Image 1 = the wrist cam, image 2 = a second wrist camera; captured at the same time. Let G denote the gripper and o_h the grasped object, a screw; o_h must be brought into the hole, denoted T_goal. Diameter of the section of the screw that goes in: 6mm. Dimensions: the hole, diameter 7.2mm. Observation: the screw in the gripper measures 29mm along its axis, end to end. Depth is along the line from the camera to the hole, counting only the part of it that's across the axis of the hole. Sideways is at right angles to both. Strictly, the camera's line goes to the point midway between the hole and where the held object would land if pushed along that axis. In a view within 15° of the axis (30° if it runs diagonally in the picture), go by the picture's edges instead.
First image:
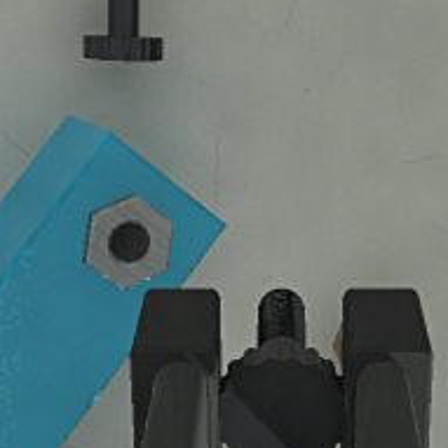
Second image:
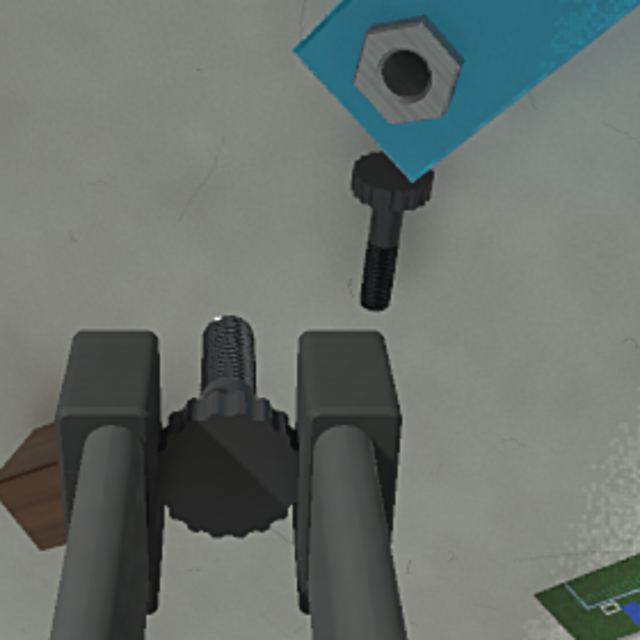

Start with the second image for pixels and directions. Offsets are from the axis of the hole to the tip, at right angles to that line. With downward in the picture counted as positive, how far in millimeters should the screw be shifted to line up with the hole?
-4 mm

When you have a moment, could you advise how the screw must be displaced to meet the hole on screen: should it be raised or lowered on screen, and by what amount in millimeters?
Raised, 4 mm

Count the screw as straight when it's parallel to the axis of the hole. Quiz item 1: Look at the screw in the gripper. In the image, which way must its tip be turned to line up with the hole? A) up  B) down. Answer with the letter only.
A

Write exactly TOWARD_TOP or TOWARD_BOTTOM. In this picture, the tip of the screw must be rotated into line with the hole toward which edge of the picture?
TOWARD_TOP
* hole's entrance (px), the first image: (131, 243)
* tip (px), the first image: (281, 308)
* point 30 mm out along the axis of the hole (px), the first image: (191, 281)
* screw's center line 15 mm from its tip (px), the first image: (281, 360)
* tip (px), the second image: (228, 337)
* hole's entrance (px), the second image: (404, 76)
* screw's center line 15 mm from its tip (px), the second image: (228, 404)
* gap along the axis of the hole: 63 mm
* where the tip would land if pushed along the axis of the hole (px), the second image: (402, 102)
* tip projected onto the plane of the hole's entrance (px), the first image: (130, 220)

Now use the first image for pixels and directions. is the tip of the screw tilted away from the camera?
yes

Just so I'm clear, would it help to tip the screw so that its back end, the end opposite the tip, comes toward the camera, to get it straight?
No

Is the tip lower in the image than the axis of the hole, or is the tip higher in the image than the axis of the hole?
higher
